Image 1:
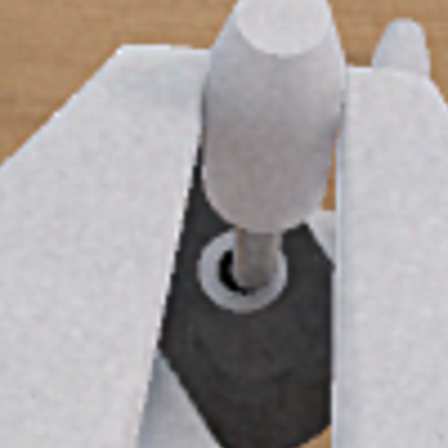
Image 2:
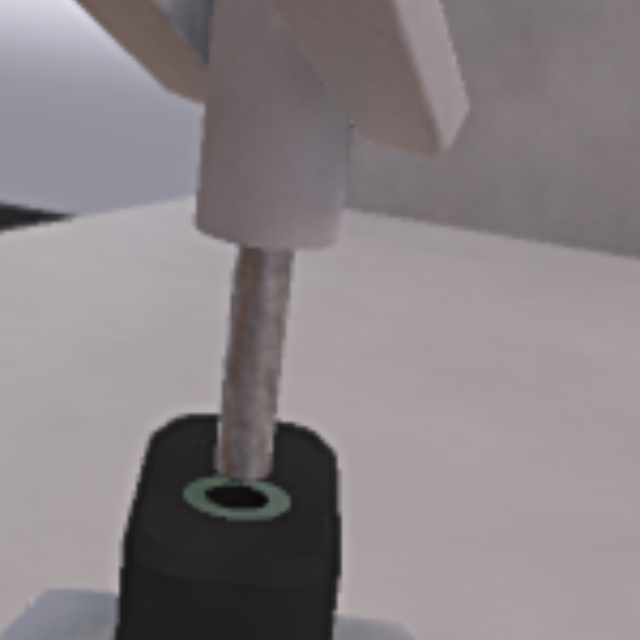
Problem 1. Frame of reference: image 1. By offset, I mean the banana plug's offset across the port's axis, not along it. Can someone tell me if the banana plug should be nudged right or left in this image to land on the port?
It should be nudged left.
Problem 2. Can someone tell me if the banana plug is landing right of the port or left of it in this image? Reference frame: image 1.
It's landing right of it.
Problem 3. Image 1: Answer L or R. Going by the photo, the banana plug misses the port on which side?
R
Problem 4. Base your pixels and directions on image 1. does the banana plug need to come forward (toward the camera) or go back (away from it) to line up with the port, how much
back, 1.1 mm
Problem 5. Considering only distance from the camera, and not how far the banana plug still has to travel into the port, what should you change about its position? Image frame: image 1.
Move it farther from the camera
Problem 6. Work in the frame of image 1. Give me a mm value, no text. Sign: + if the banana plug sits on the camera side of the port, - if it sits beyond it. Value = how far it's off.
1.1
